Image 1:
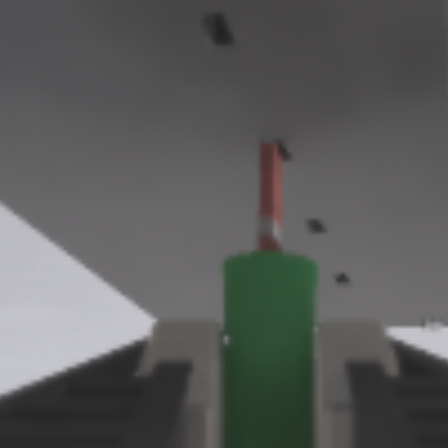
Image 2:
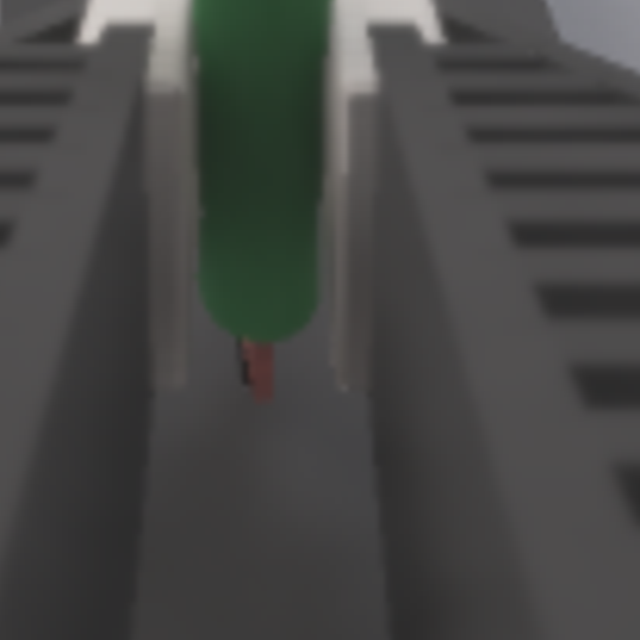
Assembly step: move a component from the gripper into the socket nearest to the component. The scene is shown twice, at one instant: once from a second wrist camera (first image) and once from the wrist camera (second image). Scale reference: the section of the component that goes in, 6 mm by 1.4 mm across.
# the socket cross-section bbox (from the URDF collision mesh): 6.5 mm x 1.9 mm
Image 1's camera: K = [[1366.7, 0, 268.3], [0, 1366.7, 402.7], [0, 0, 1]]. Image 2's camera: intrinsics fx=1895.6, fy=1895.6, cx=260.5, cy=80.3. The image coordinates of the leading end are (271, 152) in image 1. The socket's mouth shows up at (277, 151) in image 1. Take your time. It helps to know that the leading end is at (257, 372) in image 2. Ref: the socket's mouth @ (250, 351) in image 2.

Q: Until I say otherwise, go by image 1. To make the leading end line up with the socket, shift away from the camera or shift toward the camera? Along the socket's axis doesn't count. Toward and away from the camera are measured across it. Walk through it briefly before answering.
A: Image 1: leading end at (271, 152), socket at (277, 151)
Image 2: leading end at (257, 372), socket at (250, 351)
Let g be the gap along the axis, d the offset away from image 1's camera, and s the offset to the right in image 1
s ≈ -0.6 mm
In image 1 it looks 0.1 mm out along the axis: 0.96 g + 0.29 d = 0.1
In image 2 it looks -1.7 mm out along the axis: 0.62 g + 0.79 d = -1.7
Solving: g = 1.0 mm, d = -2.9 mm
Answer: away
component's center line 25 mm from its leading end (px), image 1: (269, 403)
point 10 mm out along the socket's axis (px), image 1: (276, 248)
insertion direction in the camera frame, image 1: [0.01, -0.99, 0.12]
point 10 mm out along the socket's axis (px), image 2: (251, 270)
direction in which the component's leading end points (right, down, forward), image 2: [-0.01, 0.72, 0.69]
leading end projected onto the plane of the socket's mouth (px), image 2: (257, 380)
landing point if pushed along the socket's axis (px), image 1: (271, 142)
